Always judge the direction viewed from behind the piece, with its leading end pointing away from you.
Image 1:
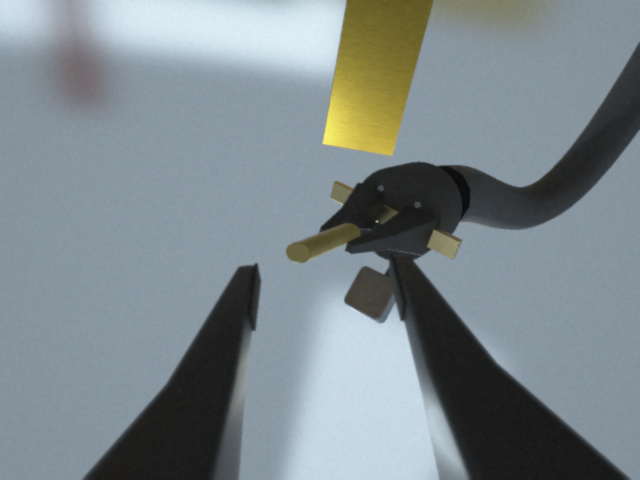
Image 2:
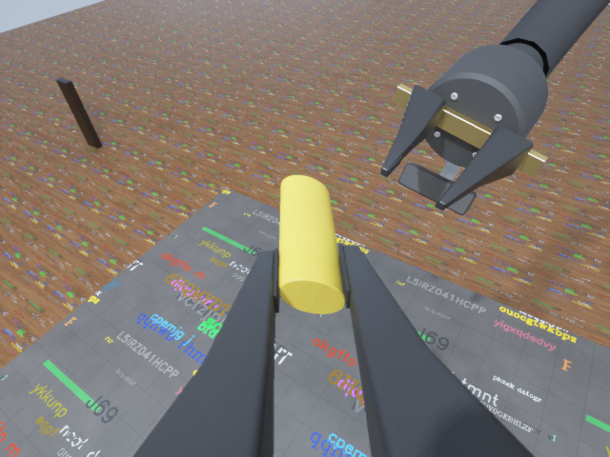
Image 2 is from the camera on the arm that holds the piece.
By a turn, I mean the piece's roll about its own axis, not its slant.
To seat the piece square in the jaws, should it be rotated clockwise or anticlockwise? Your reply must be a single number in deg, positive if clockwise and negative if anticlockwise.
-30
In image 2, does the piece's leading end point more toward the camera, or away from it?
Away
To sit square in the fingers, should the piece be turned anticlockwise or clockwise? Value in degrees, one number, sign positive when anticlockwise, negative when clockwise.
30
